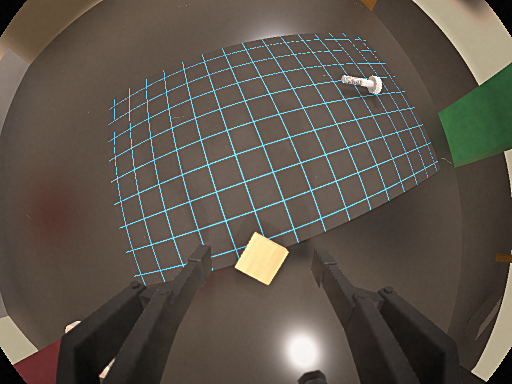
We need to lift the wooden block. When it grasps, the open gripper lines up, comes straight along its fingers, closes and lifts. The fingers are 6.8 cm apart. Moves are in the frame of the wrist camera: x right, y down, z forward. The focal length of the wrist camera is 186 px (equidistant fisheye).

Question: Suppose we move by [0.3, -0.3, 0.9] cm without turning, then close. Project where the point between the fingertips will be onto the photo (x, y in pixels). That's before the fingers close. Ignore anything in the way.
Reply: [265, 251]

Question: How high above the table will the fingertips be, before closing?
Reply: 0.9 cm

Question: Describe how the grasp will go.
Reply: It's held firmly, and lifts cleanly.
